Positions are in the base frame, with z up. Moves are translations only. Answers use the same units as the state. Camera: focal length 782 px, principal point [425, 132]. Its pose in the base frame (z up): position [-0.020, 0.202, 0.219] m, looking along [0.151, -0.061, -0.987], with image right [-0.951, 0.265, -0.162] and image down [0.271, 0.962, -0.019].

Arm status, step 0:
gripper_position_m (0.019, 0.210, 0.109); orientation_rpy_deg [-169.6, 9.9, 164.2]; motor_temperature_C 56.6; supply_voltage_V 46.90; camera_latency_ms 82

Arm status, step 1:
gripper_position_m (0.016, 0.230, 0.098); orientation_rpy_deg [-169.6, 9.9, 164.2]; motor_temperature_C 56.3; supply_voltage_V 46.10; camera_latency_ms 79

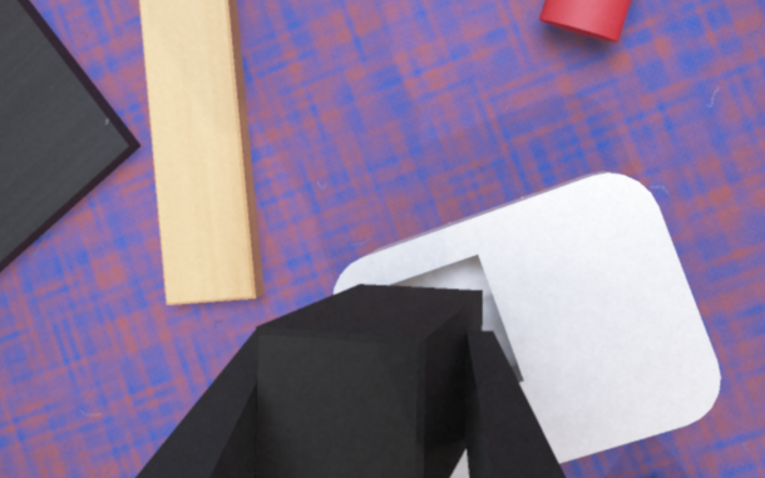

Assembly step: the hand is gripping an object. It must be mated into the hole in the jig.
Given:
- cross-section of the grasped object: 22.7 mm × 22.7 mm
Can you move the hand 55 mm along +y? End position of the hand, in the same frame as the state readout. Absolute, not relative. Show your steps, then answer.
Now at (0.016, 0.230, 0.098)
Move by (0.000, 0.055, 0.000)
x: 0.016 + 0.000 = 0.016
y: 0.230 + 0.055 = 0.285
z: 0.098 + 0.000 = 0.098
So: (0.016, 0.285, 0.098)
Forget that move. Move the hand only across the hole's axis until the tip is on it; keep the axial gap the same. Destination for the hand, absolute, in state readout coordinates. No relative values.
(0.015, 0.231, 0.098)
